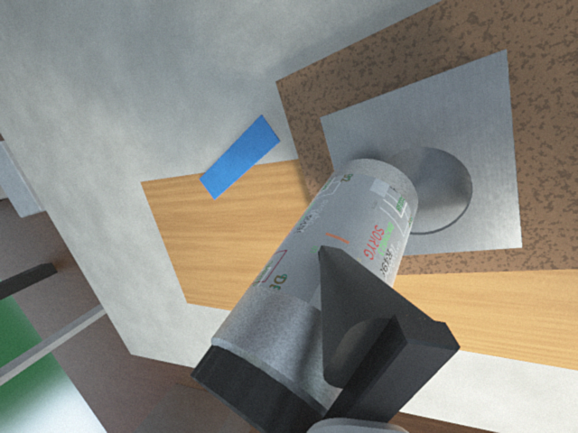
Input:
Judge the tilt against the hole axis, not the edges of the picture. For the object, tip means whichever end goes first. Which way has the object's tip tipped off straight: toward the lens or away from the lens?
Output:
Toward the lens, by 20°.
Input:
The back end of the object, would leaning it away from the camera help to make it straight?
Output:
No
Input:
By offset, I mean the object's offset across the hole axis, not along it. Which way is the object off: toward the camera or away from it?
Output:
Away from the camera, 3 mm.
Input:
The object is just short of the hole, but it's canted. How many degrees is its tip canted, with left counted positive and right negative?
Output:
-6°
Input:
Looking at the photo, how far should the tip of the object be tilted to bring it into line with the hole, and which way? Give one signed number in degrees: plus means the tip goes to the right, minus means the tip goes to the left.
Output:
-6°
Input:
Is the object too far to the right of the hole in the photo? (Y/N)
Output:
N
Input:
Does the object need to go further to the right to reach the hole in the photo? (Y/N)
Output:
Y
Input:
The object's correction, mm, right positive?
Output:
30 mm
